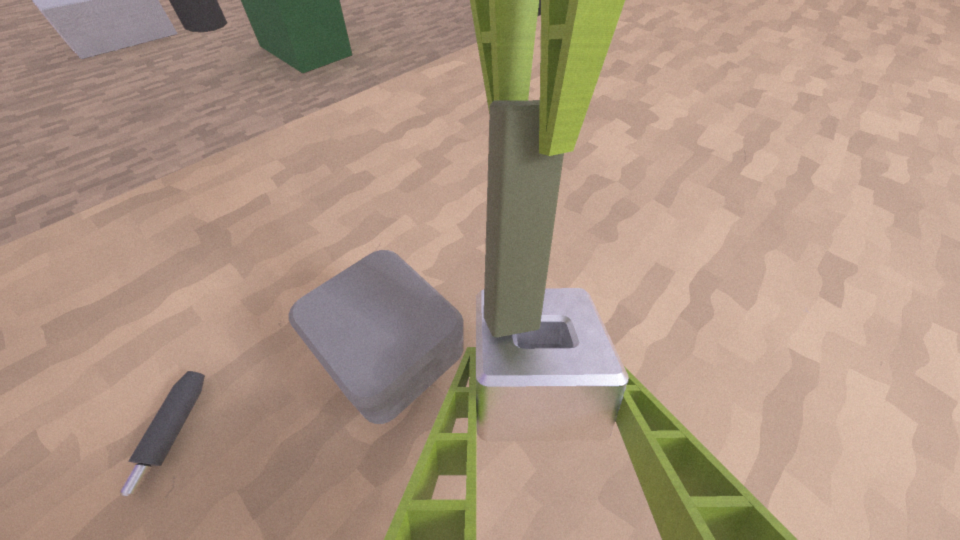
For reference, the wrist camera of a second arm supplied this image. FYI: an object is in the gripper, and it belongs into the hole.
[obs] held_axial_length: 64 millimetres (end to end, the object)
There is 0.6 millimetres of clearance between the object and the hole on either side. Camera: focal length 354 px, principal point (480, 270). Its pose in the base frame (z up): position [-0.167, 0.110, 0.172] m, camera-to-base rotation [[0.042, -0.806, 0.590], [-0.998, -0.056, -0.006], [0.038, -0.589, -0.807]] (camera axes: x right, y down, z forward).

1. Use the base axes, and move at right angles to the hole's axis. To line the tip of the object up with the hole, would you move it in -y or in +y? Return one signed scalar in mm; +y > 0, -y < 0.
-10.0

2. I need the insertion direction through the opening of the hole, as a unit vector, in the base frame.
[-0.38, -0.05, -0.92]
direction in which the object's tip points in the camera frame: [-0.02, 0.86, 0.52]
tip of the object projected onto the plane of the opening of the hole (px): (511, 325)

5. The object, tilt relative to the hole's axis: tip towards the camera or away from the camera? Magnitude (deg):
0°
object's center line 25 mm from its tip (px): (516, 255)

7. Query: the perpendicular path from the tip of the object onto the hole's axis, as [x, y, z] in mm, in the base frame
[-2.2, -10.0, 1.5]

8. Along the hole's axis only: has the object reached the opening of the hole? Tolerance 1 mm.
yes
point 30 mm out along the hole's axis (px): (553, 244)
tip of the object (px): (511, 324)

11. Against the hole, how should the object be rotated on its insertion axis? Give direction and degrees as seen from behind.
Clockwise 15°

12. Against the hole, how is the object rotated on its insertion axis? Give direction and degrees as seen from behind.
Anticlockwise 15°
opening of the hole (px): (543, 330)

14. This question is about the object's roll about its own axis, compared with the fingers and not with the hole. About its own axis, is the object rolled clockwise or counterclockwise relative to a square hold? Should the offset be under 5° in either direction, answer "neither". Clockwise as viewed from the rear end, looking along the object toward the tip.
clockwise

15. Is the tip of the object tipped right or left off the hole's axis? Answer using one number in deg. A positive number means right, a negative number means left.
-1

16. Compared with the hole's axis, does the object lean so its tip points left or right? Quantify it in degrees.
1° left

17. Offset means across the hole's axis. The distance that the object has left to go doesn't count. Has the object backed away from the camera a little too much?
Yes

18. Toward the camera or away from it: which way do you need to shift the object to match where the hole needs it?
Toward

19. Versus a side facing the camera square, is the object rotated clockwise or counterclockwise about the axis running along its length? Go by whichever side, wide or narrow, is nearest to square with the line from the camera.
counterclockwise
